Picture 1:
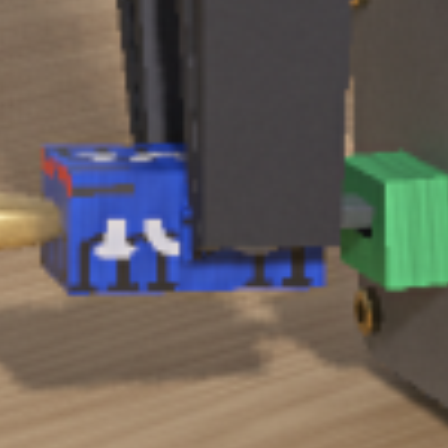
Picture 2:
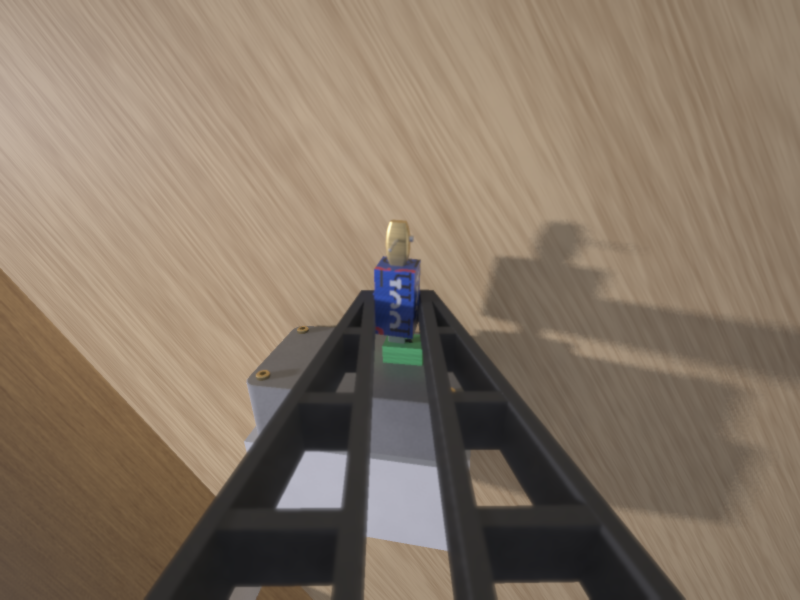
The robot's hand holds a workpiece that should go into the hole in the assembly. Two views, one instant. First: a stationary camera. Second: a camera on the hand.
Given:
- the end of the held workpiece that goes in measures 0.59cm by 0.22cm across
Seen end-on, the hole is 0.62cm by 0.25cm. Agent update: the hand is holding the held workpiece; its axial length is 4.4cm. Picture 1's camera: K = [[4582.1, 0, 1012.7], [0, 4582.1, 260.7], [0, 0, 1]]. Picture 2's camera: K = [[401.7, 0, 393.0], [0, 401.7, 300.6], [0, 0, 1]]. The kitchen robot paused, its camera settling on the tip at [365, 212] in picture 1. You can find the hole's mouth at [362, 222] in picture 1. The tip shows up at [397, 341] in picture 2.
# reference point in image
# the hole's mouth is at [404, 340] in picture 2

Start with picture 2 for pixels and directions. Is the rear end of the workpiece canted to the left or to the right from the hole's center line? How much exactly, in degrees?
Right, 2°
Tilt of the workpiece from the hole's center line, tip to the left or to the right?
Left
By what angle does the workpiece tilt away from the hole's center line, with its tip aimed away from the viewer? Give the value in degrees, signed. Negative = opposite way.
4
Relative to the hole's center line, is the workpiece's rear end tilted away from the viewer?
No
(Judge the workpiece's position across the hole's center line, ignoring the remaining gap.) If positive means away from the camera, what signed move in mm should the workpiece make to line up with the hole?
+1 mm
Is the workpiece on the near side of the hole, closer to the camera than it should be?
Yes
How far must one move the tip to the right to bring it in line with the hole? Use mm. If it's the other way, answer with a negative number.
3
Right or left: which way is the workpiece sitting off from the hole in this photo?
left
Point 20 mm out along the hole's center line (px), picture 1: [159, 242]
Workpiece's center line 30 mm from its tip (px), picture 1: [52, 219]
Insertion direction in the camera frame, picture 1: [0.90, -0.10, 0.43]
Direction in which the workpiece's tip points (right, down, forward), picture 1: [0.92, -0.03, 0.39]
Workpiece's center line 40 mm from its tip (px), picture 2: [398, 233]
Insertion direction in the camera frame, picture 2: [0.04, 0.91, 0.40]
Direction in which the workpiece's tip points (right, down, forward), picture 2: [0.00, 0.88, 0.47]
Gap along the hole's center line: 0 mm
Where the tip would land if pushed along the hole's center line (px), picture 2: [397, 342]
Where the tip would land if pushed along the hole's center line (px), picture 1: [369, 211]
